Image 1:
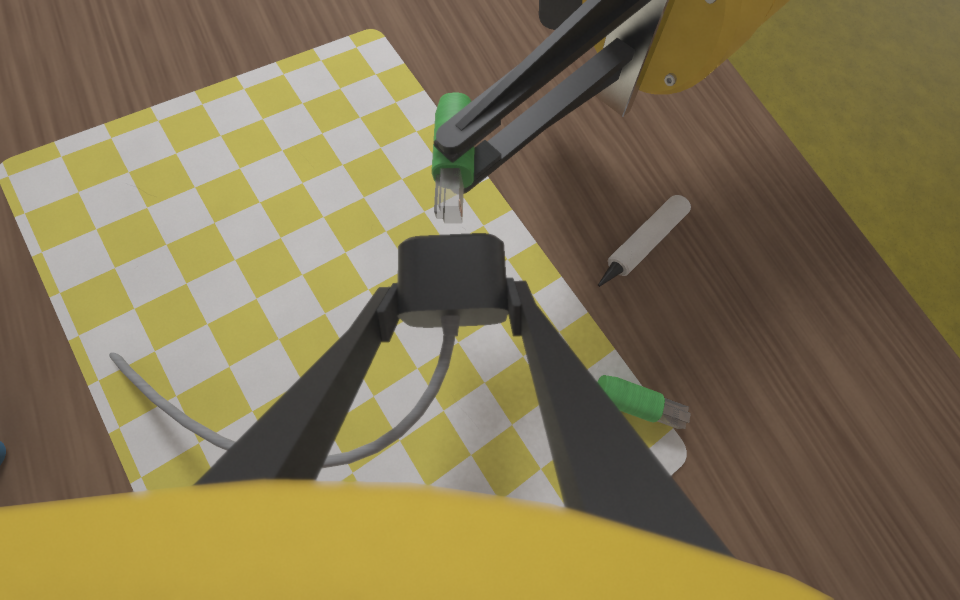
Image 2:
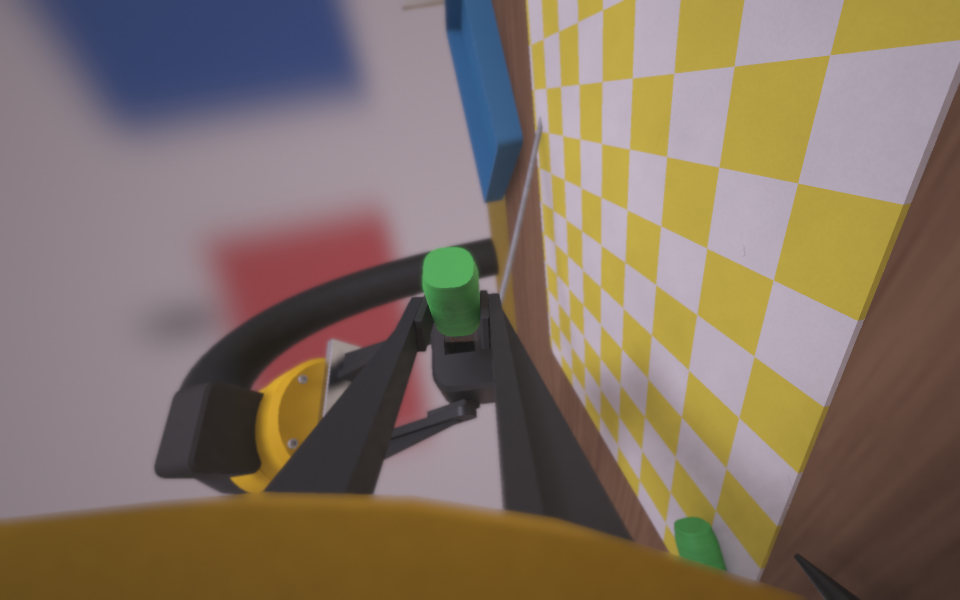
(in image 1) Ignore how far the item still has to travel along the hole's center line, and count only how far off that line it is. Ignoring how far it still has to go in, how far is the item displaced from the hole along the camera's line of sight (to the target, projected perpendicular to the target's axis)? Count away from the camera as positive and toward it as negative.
+2 mm

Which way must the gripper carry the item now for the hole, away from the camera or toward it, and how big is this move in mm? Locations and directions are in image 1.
Toward the camera, 2 mm.

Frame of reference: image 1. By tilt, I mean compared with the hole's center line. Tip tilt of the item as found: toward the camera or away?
As found, the tip is tilted 3.2° toward the camera.

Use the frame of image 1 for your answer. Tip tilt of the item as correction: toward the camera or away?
As correction, the tip should be tilted 3.2° away from the camera.

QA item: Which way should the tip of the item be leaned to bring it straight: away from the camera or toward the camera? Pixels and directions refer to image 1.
The tip should be leaned 3.2° away from the camera.

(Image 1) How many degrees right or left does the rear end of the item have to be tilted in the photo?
3.8° left.

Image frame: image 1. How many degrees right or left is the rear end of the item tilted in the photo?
3.8° right.

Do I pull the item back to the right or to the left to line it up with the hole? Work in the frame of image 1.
left

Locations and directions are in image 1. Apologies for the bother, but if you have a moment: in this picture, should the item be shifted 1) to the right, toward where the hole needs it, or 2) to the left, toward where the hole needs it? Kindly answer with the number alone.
2
